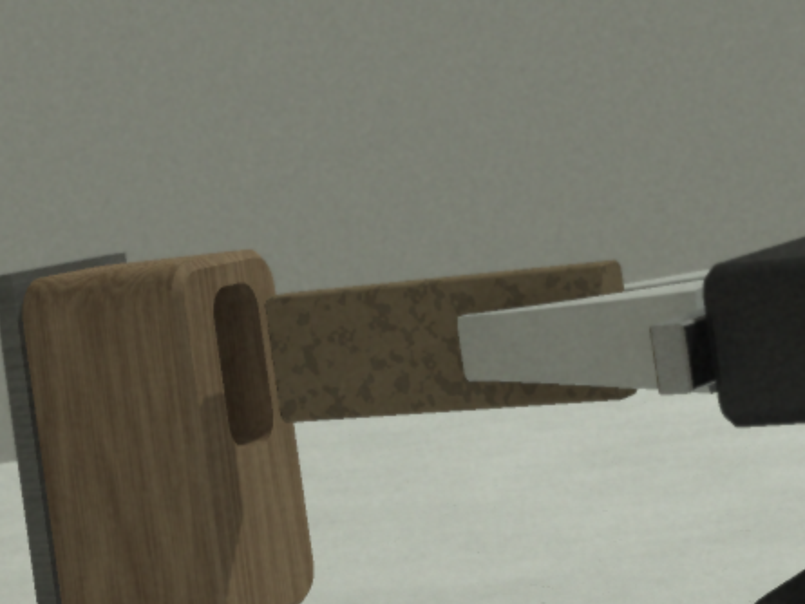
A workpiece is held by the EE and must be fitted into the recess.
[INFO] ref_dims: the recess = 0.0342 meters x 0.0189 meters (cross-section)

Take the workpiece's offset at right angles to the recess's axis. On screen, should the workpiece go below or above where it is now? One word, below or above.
below
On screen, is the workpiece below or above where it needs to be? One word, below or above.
above
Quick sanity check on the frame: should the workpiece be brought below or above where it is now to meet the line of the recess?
Below
